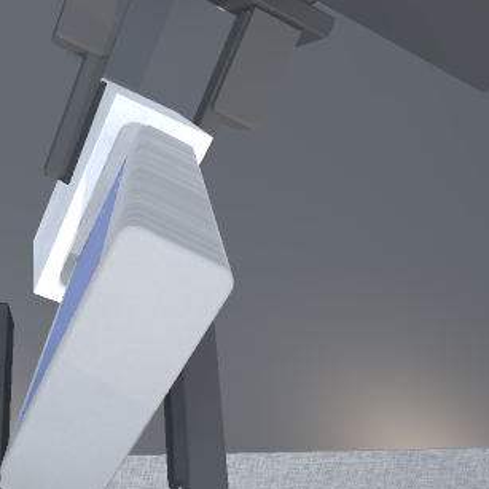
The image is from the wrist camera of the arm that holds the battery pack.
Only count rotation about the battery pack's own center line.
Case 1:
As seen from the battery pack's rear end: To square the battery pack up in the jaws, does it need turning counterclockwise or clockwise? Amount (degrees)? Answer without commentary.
Counterclockwise, 24.5°
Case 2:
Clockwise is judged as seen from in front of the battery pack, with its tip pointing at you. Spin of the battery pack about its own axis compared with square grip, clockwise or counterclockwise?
Counterclockwise
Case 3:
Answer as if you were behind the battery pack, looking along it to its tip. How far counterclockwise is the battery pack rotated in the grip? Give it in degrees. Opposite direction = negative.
-24.5
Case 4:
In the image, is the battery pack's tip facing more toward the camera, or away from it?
Away
